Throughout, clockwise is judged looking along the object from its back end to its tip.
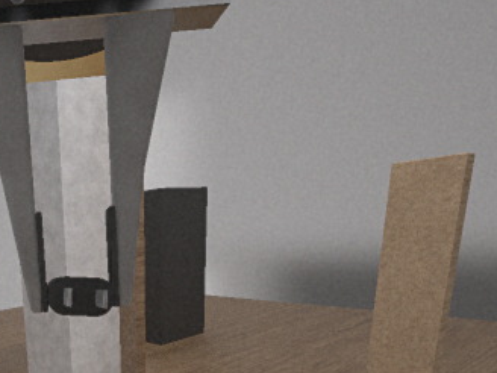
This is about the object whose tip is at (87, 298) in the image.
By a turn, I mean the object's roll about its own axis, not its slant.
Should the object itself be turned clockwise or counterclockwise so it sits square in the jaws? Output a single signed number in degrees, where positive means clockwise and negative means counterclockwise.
7
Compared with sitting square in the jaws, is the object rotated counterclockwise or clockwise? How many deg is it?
counterclockwise, 7°
